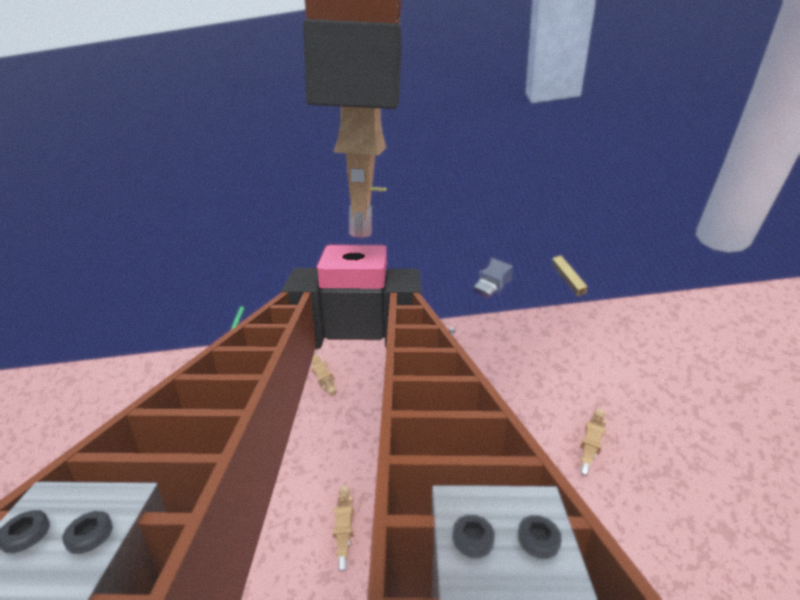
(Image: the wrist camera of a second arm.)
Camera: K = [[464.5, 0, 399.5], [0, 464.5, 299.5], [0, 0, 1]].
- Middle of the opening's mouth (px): (353, 256)
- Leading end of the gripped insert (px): (360, 234)
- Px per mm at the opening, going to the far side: 1.3
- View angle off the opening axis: 69 deg
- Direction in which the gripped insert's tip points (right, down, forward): [-0.04, 0.90, 0.43]
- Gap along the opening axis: 7.8 mm
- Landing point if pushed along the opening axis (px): (361, 260)

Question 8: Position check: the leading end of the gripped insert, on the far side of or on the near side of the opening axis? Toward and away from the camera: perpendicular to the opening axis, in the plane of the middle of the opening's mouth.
Near side

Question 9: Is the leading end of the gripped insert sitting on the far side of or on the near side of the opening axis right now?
Near side

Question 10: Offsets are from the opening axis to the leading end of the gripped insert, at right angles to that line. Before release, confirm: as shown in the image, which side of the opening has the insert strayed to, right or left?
Right

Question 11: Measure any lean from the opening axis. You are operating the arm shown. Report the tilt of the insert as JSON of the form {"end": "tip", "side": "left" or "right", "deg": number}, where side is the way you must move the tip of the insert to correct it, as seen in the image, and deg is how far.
{"end": "tip", "side": "right", "deg": 3}

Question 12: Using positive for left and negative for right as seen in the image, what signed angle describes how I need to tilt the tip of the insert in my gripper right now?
-3°

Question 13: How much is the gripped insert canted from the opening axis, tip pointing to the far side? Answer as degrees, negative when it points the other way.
-1

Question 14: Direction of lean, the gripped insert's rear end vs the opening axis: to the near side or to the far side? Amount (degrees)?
1 deg to the far side
